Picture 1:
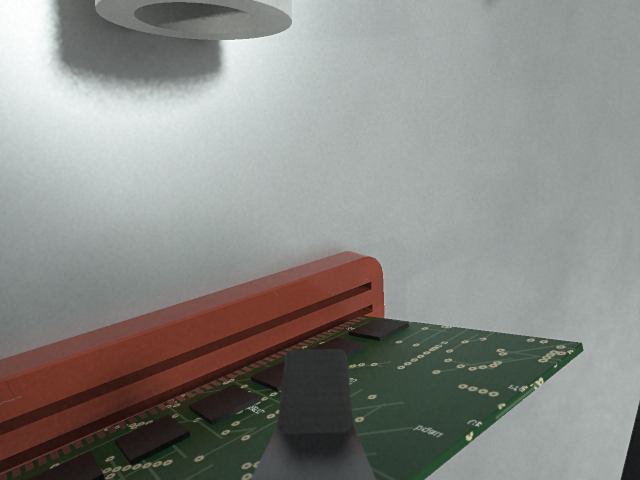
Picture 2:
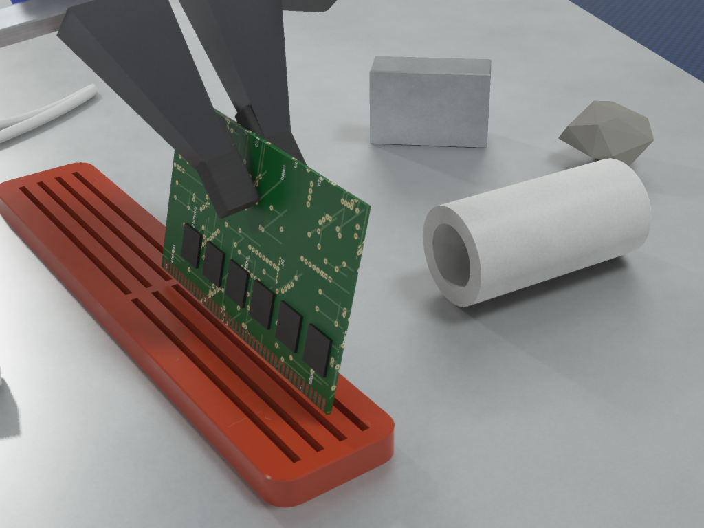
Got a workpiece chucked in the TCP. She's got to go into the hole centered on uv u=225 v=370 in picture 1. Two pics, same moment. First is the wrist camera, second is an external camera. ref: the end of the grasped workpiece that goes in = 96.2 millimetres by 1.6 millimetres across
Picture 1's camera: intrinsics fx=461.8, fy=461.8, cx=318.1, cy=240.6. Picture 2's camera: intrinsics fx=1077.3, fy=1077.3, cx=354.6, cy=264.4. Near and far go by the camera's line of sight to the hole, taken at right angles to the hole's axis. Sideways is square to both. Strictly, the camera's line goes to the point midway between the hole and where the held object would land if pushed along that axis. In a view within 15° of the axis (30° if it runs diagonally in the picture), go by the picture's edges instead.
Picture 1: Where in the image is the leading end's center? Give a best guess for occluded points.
[203, 388]

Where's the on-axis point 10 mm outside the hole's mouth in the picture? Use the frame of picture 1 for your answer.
[246, 388]

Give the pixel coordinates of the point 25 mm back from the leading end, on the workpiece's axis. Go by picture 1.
[256, 417]

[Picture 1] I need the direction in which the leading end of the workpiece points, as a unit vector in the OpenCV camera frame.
[-0.58, 0.05, 0.81]

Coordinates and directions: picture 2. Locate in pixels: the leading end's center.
[237, 332]

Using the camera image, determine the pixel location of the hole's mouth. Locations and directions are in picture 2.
[249, 354]

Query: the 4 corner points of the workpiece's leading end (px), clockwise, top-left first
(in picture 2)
[164, 270], [169, 269], [326, 409], [321, 410]

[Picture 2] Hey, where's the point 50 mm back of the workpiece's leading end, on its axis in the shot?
[260, 175]

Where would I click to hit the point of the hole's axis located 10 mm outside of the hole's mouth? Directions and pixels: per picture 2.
[247, 325]

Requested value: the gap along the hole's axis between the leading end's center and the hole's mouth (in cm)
0.4 cm

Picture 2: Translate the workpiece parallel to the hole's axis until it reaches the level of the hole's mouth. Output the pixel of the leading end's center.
[238, 342]

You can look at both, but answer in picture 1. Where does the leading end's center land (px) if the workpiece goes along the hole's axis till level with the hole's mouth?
[197, 382]

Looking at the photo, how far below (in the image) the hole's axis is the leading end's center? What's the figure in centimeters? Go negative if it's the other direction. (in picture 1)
0.6

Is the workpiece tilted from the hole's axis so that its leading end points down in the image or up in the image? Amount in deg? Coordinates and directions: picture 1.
Down, 7°

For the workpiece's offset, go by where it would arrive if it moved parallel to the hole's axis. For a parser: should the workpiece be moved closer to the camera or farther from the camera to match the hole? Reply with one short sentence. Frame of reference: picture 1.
It should be moved farther from the camera.

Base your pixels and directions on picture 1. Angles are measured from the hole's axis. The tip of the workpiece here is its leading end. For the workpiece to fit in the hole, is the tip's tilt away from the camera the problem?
Yes

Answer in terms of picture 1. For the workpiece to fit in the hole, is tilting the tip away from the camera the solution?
No

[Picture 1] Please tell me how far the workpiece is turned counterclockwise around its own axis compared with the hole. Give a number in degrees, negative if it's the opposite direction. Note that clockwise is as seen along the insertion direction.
0
